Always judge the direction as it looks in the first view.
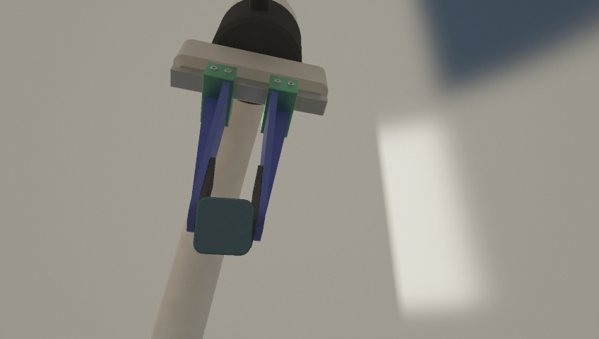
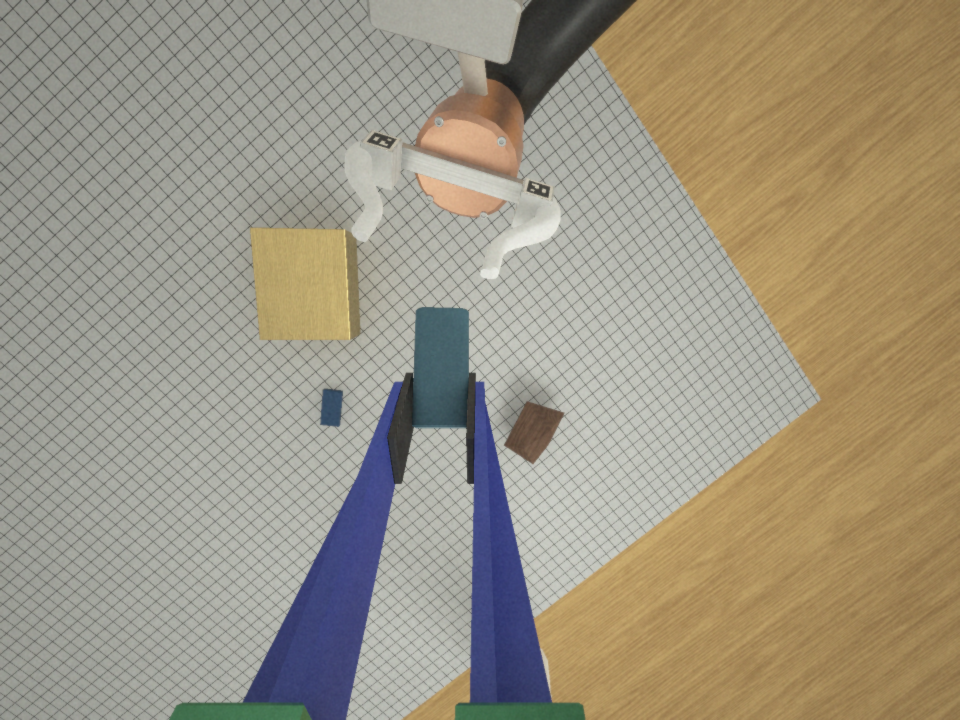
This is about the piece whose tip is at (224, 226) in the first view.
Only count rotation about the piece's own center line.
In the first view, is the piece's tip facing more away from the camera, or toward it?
toward

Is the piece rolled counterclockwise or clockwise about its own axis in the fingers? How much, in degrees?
counterclockwise, 4°
